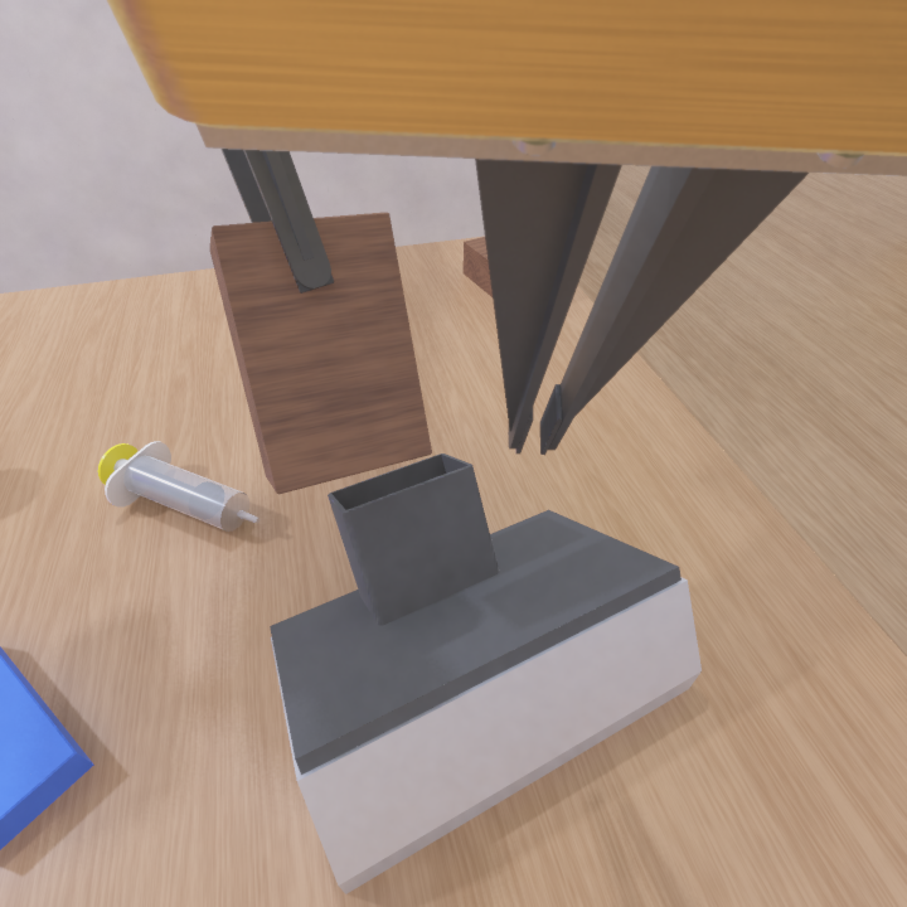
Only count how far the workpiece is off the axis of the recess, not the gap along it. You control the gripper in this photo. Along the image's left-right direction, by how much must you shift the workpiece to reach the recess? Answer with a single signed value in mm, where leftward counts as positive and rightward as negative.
-17.0 mm

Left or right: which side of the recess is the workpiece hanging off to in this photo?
left

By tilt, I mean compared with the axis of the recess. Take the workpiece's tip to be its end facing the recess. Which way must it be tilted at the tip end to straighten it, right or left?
right

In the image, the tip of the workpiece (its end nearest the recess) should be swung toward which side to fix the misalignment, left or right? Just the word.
right

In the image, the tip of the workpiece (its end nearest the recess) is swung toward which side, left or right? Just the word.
left

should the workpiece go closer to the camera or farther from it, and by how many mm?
farther from the camera, 45.4 mm

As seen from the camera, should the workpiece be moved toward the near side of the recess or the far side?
far
